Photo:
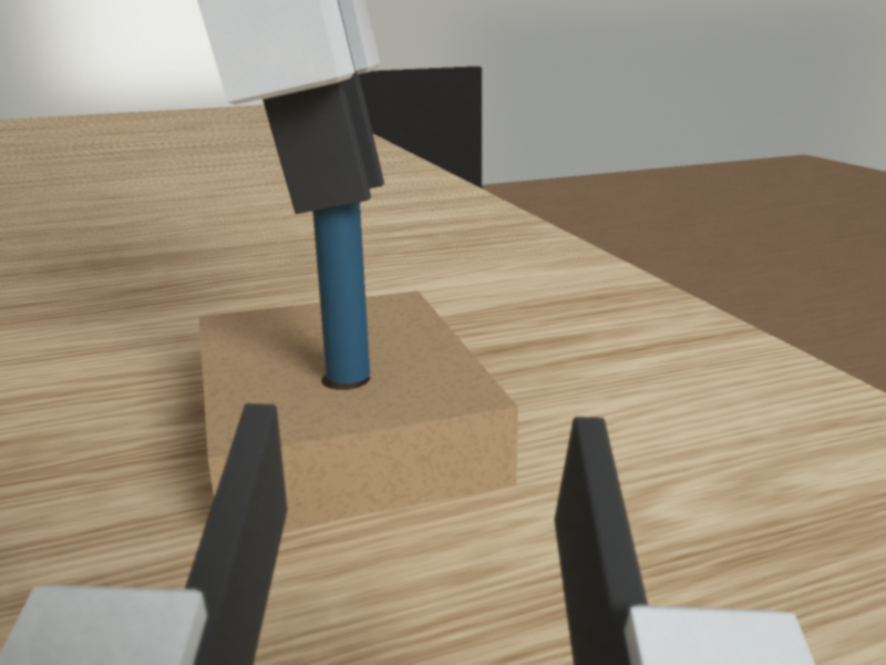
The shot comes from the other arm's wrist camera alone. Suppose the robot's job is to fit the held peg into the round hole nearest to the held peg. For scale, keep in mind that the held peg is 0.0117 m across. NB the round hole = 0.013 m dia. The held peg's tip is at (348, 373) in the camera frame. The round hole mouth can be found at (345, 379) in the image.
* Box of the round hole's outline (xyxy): [320, 368, 370, 390]
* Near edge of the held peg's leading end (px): (348, 383)
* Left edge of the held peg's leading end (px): (325, 375)
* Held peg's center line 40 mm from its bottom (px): (337, 225)
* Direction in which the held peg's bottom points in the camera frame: [0.02, 0.92, 0.38]
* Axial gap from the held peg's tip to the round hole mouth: 1.3 mm
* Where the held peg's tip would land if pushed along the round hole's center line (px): (348, 378)
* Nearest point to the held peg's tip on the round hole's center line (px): (345, 374)
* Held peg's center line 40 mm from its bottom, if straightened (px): (337, 225)
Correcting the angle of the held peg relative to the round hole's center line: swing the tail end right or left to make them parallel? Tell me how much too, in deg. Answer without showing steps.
0°
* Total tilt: 0°
